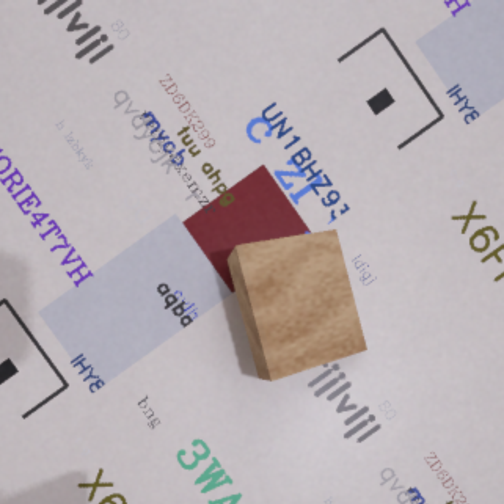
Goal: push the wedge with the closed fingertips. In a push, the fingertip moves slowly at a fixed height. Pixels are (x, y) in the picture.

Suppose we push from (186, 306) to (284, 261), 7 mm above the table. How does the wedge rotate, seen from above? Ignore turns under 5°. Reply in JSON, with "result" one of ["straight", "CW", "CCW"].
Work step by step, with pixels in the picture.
In the picture, it goes mostly right.
The center of mass is at (287, 306).
The push's line passes above the center of mass.
Pushing right, above the center of mass, turns it clockwise.
Answer: {"result": "CW"}
